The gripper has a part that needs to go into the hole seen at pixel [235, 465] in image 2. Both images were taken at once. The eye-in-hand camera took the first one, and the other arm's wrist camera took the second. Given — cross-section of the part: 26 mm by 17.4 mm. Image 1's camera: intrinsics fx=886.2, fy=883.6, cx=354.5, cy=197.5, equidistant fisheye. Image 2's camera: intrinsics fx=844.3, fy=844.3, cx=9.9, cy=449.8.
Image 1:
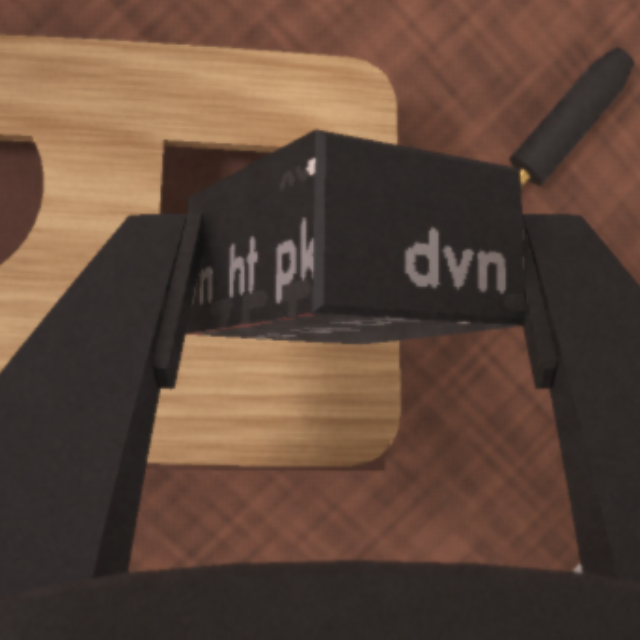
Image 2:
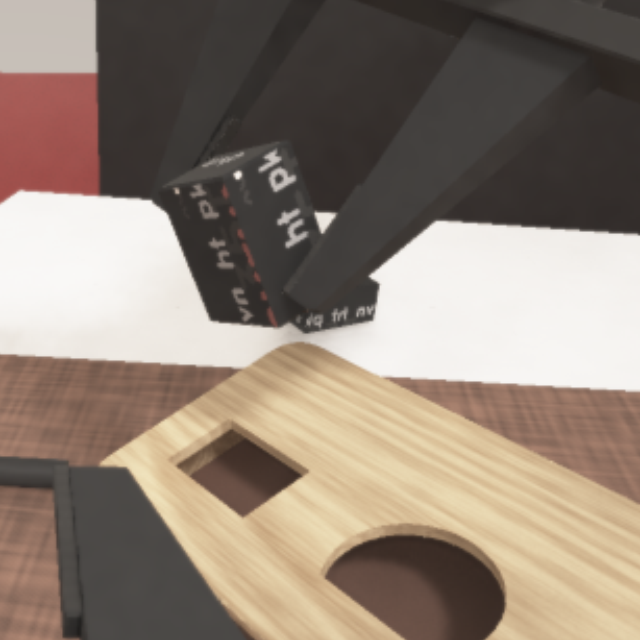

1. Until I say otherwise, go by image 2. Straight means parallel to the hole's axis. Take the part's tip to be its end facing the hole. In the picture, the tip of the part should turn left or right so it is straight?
left
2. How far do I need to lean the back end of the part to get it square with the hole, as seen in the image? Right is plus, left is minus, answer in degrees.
11°
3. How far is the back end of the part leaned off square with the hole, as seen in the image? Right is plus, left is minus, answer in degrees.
-11°
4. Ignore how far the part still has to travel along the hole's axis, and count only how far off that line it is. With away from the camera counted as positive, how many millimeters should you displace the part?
-11.9 mm
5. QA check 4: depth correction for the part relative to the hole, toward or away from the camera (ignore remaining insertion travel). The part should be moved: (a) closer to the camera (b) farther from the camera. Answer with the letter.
a
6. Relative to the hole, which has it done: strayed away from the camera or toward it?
away
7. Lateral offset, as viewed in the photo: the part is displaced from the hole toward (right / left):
Right
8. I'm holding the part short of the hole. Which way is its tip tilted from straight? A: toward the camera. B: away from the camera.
A
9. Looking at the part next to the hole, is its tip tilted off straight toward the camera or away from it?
Its tip is tilted off toward the camera.
